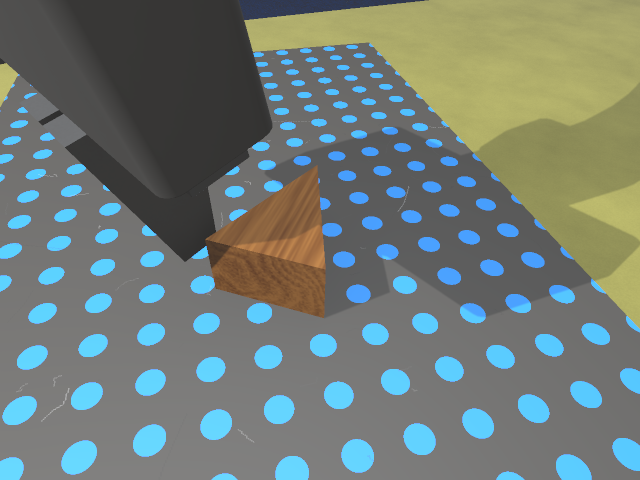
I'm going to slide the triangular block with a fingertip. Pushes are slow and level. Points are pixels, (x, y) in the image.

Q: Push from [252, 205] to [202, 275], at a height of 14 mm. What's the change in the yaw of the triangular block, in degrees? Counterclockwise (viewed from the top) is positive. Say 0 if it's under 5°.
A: 15
